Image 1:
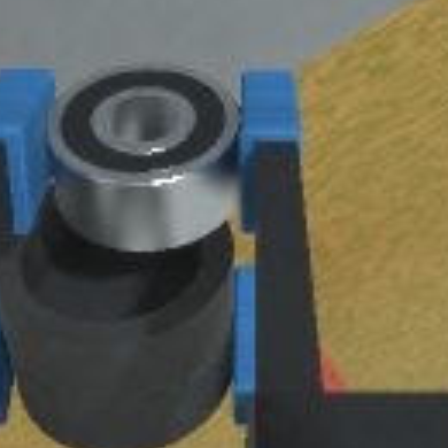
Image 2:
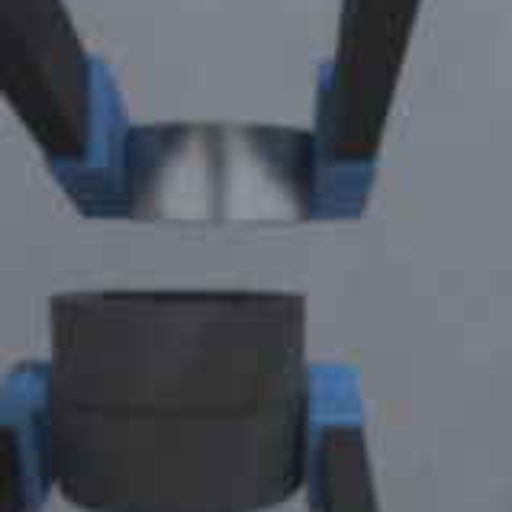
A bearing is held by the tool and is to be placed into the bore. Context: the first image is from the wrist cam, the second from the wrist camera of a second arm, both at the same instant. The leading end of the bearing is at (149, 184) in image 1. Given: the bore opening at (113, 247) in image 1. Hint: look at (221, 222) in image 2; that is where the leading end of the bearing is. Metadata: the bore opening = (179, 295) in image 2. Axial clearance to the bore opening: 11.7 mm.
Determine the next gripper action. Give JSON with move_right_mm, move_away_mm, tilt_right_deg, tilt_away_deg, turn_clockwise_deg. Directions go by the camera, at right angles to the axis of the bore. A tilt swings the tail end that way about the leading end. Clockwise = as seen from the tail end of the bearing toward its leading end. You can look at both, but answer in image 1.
{"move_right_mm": -7.0, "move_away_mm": -2.0, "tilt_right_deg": 0, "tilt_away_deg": 0, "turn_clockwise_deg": 0}
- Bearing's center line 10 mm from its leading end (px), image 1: (145, 137)
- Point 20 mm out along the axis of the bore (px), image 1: (101, 158)
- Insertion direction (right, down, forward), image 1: [-0.02, 0.77, 0.64]
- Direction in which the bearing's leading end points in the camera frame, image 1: [-0.02, 0.77, 0.64]
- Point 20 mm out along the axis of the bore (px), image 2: (177, 166)
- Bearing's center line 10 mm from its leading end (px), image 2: (220, 158)
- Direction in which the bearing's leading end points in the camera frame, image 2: [-0.01, 0.98, 0.20]
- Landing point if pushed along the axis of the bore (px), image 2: (221, 294)
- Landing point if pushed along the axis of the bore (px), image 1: (153, 234)
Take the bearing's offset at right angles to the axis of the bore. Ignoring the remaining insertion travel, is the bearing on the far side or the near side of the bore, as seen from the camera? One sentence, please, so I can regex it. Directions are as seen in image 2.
It is on the far side.
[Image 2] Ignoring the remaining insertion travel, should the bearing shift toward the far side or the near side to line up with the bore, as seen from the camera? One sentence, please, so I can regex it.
It should shift toward the near side.
